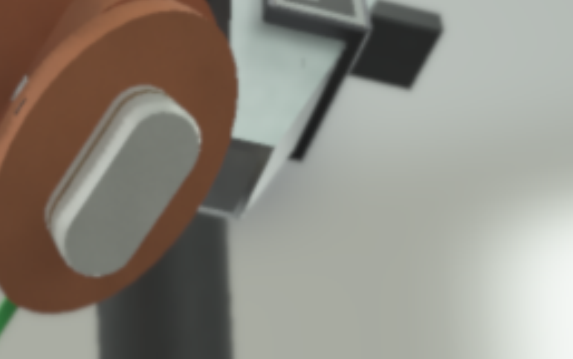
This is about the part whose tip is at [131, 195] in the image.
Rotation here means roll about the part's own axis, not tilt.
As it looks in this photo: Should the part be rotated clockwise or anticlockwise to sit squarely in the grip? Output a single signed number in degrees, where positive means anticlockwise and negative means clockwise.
+20
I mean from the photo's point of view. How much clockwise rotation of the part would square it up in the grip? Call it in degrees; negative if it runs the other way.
-20
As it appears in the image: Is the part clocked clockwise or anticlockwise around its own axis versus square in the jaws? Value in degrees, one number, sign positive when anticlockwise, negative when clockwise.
-20
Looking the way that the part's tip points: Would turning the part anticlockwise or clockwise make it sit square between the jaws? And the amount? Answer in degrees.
Clockwise, 20°
